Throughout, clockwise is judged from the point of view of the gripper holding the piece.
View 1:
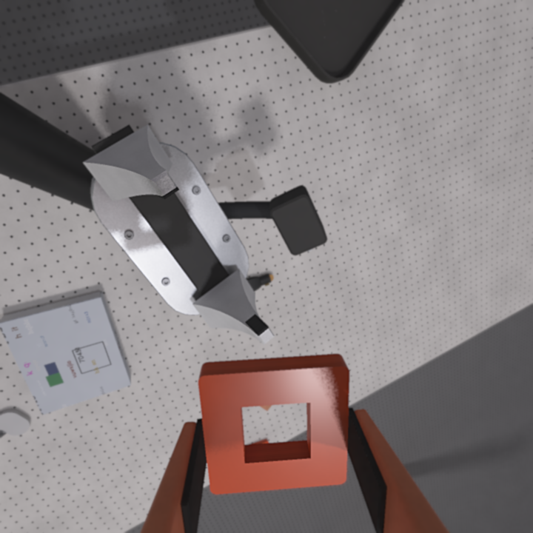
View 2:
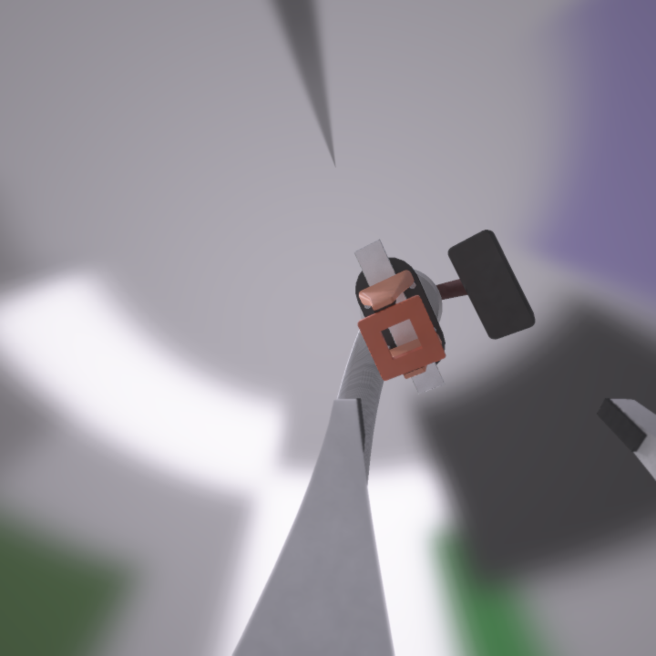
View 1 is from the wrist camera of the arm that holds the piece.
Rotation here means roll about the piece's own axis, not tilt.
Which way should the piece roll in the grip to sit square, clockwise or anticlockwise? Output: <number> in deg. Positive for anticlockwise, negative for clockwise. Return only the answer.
0
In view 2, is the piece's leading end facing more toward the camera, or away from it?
toward
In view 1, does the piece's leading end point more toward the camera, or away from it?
away
